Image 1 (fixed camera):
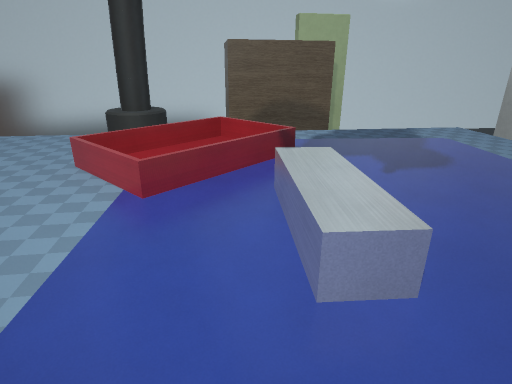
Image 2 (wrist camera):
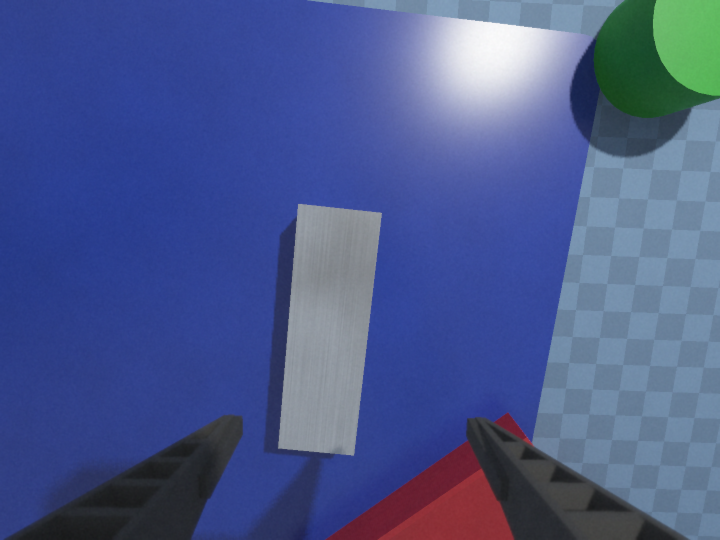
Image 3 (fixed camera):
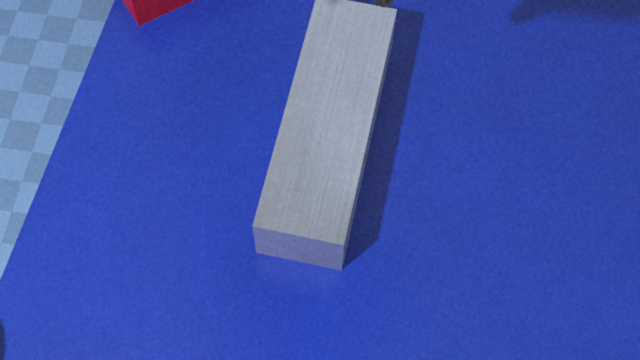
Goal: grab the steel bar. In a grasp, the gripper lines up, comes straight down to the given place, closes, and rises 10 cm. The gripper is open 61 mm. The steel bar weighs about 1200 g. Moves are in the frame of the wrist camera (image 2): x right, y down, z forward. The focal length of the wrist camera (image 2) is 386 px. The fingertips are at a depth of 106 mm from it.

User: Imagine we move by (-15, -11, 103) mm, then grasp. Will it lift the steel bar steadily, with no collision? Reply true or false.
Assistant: true

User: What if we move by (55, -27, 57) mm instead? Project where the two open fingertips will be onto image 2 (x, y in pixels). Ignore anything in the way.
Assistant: (415, 305) and (560, 307)

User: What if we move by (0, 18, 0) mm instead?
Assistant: (243, 491) and (465, 493)
